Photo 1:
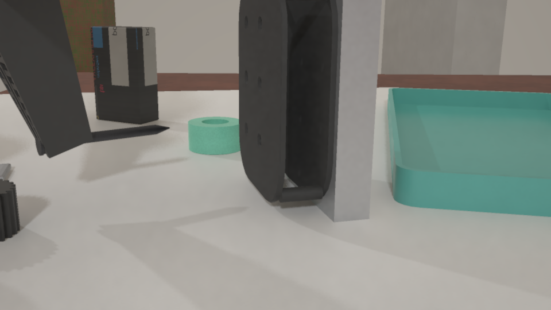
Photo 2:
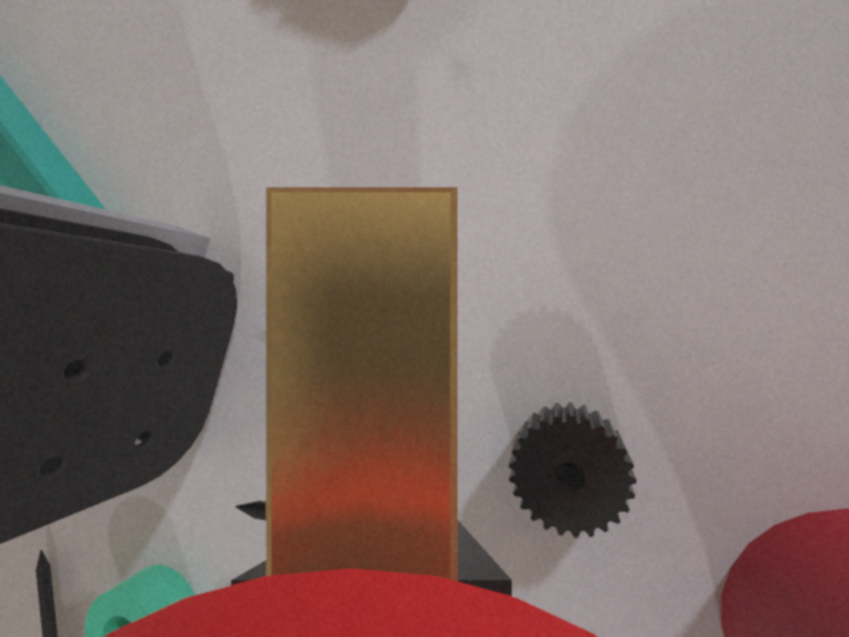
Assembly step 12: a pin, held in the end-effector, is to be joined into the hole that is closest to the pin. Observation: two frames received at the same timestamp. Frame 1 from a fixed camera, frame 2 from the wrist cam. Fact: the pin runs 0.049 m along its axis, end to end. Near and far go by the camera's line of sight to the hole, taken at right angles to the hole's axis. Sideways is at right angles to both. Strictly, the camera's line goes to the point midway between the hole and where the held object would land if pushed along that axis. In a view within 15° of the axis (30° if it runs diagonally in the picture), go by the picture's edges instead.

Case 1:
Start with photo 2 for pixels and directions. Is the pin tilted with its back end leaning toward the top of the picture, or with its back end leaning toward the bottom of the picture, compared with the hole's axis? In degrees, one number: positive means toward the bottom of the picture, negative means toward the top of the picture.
-16

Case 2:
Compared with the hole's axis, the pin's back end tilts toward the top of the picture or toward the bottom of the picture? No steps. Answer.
Up
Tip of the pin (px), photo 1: (169, 127)
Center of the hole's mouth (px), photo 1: (246, 129)
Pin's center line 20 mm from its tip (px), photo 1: (120, 133)
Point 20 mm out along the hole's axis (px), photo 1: (196, 131)
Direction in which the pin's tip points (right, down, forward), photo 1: [0.82, -0.14, 0.56]
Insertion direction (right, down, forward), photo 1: [0.96, -0.06, 0.27]
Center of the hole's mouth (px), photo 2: (145, 439)
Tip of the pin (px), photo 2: (236, 506)
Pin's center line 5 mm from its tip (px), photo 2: (254, 509)
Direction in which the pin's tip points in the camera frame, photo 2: [-0.96, 0.00, 0.29]
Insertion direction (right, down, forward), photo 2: [-0.90, -0.33, 0.27]
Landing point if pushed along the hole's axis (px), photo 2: (137, 451)
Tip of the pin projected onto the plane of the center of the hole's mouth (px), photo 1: (244, 124)
